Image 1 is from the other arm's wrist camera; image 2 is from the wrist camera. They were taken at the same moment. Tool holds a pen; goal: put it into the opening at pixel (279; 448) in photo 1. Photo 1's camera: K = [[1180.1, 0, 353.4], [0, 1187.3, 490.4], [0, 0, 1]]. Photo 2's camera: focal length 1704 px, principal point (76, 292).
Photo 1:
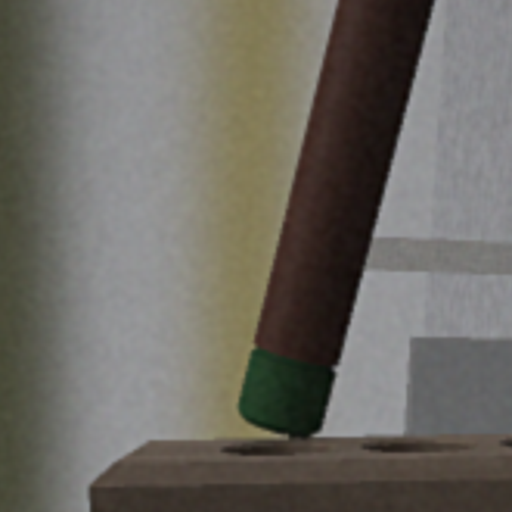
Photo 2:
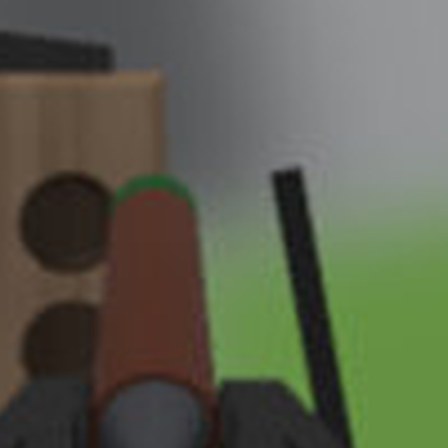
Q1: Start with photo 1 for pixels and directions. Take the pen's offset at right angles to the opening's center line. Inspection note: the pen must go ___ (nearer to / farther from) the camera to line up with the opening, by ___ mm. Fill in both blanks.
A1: Nearer to, 10.2 mm
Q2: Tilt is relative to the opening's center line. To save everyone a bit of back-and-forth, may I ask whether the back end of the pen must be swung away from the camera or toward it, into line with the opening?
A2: Away
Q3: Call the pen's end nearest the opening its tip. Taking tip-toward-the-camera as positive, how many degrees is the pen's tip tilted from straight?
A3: -5 degrees
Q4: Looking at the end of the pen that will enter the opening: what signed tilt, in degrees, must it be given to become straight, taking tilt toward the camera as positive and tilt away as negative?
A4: 5°
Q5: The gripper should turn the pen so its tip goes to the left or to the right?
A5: So the tip goes to the right.
